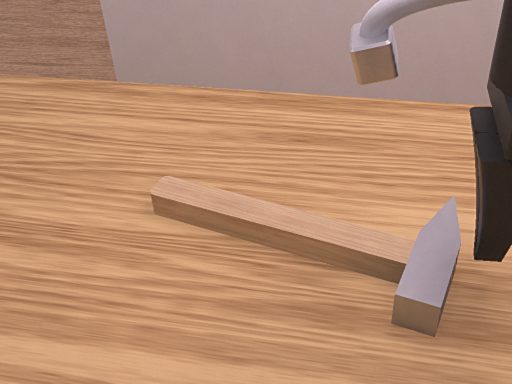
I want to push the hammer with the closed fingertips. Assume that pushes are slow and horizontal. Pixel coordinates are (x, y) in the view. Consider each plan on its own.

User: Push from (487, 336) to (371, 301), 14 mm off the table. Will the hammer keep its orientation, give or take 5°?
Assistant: No.

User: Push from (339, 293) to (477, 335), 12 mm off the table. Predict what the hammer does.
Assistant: It slides, and turns counterclockwise by about 50° (seen from above).

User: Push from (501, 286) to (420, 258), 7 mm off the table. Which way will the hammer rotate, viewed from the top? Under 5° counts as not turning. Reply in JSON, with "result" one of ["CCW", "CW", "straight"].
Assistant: {"result": "CCW"}
